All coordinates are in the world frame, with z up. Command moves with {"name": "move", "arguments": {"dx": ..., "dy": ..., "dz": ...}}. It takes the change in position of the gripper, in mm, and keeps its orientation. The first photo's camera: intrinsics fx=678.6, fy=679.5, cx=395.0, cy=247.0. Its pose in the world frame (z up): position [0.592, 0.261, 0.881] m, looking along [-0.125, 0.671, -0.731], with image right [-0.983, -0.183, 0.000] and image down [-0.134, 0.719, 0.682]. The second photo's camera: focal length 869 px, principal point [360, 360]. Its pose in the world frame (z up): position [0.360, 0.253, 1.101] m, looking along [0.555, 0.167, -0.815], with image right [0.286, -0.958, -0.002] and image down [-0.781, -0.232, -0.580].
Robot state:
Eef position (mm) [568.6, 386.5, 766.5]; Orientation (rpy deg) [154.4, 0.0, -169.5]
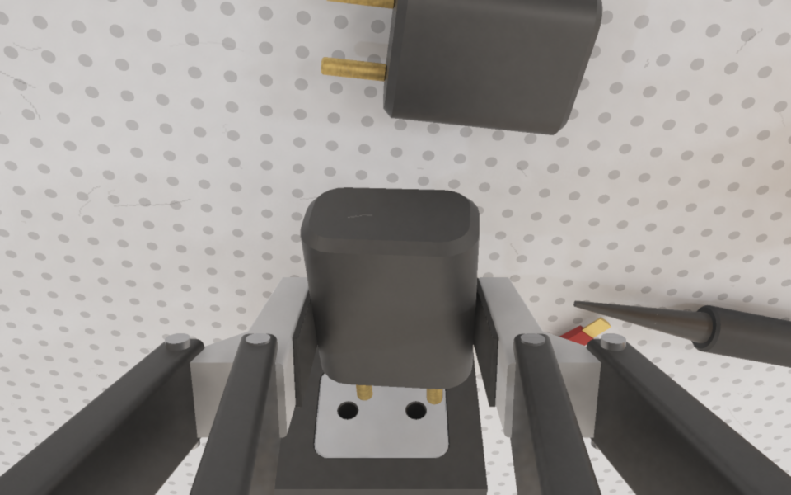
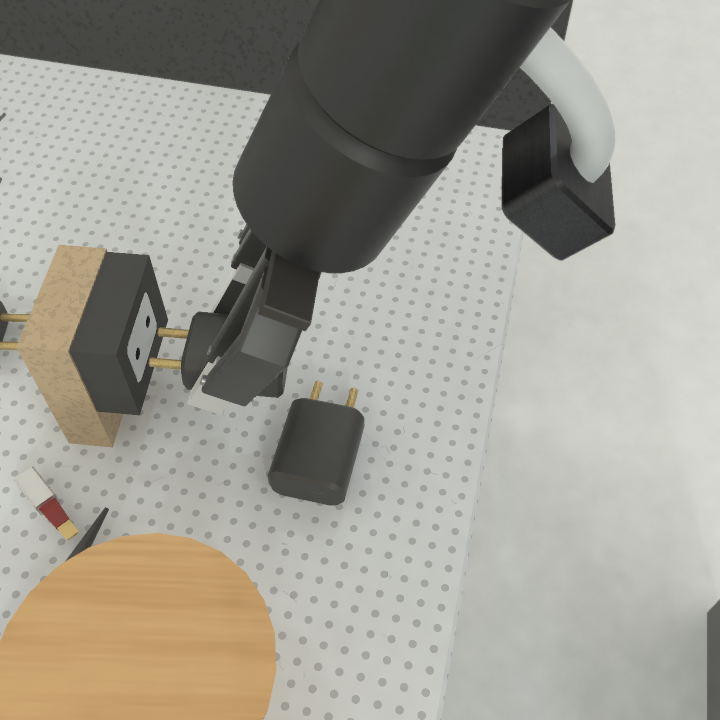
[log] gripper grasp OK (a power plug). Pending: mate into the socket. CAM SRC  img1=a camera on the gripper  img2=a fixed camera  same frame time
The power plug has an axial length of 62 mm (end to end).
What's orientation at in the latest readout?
[154.4, 0.0, -169.5]

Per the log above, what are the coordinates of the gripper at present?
[568.6, 386.5, 766.5]
